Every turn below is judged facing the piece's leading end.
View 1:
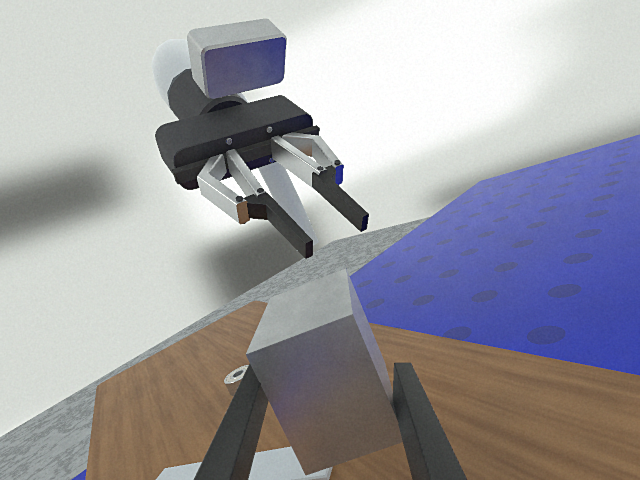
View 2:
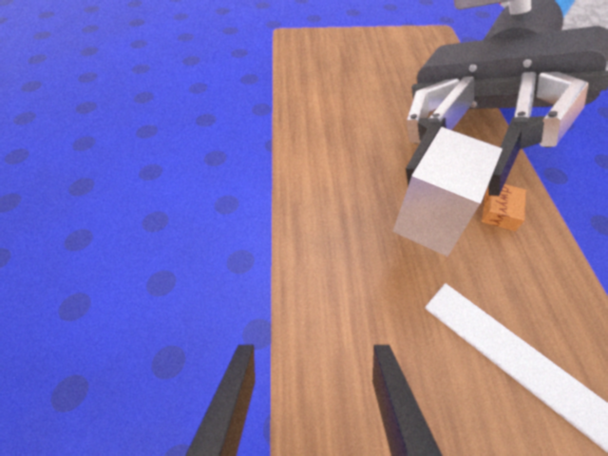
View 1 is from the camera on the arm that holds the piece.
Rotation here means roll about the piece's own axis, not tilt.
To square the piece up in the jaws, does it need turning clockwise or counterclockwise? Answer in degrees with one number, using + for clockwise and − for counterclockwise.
-22
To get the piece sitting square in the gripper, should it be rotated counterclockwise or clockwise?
Counterclockwise
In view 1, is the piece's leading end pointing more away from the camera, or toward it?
Away
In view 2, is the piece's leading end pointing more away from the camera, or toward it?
Toward
